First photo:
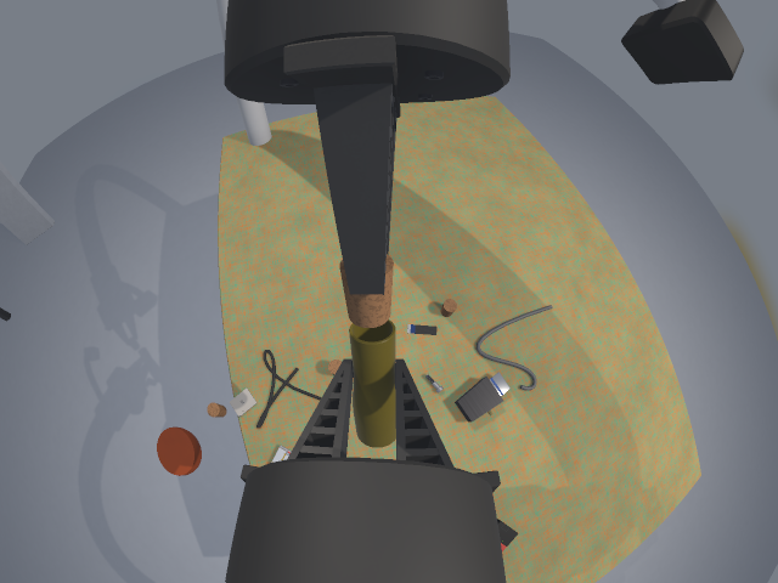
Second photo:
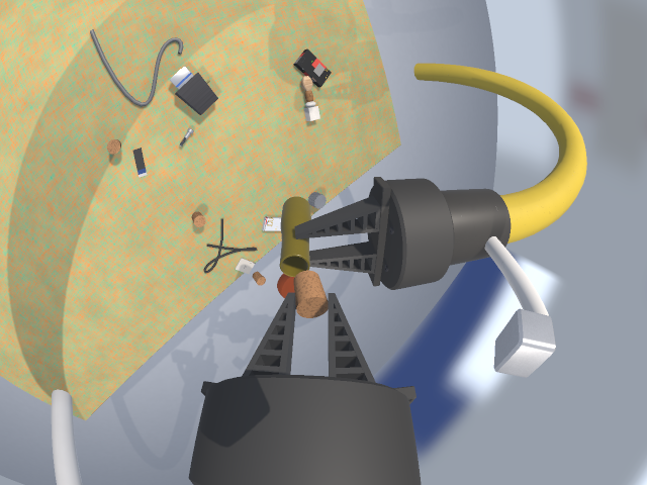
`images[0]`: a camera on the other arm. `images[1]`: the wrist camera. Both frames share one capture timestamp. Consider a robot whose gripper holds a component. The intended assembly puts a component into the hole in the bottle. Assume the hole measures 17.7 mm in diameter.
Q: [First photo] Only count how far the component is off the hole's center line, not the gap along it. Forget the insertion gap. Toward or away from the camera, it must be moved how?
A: Away from the camera
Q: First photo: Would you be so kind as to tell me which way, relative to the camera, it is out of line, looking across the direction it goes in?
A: Toward the camera
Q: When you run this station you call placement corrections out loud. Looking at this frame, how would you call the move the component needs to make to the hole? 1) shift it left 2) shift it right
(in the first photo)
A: 2
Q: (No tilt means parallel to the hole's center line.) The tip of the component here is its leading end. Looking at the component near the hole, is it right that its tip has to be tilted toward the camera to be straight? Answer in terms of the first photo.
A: Yes
